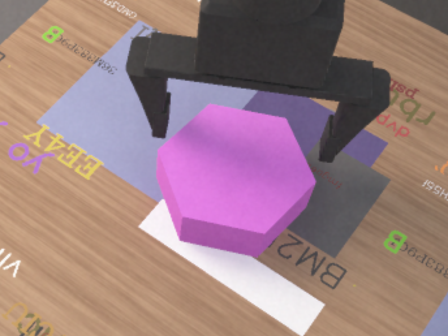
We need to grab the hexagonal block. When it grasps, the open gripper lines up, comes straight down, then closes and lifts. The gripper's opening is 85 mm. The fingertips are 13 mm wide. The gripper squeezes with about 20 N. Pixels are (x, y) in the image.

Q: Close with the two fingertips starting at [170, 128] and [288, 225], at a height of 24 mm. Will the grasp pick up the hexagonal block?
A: Yes
